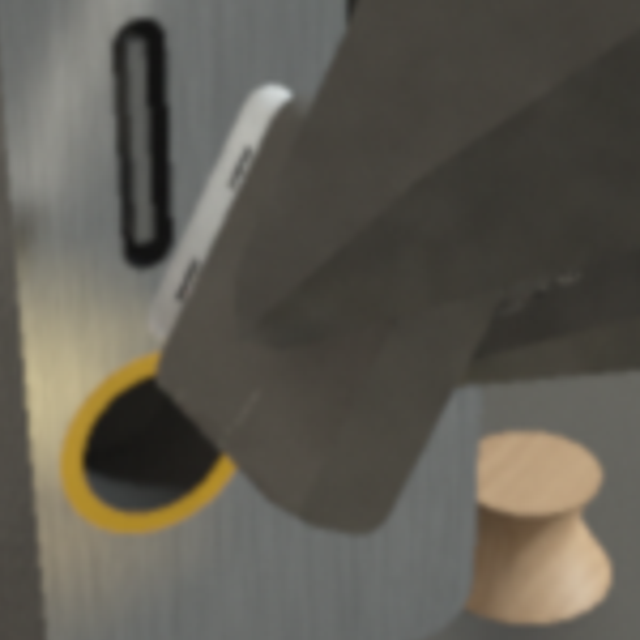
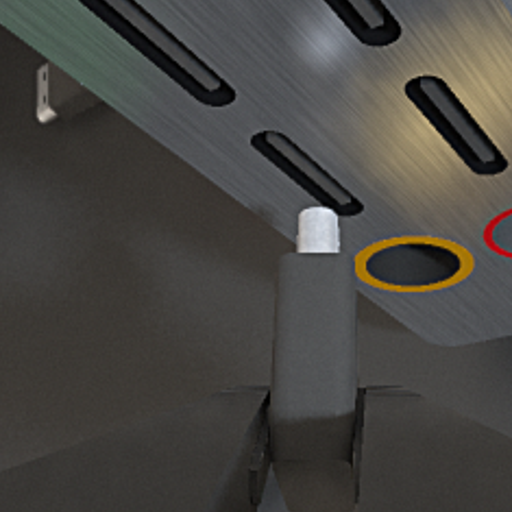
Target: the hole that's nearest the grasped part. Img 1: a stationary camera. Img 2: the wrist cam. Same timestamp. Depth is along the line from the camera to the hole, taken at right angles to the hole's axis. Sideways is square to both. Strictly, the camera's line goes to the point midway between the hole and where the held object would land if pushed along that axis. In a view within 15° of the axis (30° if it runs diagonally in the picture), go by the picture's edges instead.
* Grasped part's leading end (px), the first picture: (218,213)
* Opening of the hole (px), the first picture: (143,147)
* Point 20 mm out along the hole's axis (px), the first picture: (236,235)
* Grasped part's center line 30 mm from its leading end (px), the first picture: (374,360)
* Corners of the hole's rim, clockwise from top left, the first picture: (109,25), (166,13), (175,260), (122,274)
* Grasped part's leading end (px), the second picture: (322,252)
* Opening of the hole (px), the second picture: (310,176)
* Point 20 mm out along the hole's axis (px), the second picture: (306,291)
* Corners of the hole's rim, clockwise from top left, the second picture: (243,138), (276,127), (369,210), (339,219)
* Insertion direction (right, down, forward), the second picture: [-0.01, -0.88, 0.47]
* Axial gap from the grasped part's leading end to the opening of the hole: 13.1 mm
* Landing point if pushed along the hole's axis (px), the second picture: (324,178)
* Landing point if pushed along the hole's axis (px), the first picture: (158,157)

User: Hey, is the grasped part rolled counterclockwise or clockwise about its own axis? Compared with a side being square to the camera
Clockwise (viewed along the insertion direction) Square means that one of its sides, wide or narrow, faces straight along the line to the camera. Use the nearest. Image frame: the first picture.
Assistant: Counterclockwise

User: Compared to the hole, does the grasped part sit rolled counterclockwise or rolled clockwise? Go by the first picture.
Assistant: Clockwise

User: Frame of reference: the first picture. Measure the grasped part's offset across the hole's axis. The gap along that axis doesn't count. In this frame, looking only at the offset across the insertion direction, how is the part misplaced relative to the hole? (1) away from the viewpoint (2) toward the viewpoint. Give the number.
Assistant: 1

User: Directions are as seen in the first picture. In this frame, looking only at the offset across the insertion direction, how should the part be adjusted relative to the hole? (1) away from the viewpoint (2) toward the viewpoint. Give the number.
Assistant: 2

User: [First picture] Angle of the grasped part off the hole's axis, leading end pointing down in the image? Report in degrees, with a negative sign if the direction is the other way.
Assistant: 0
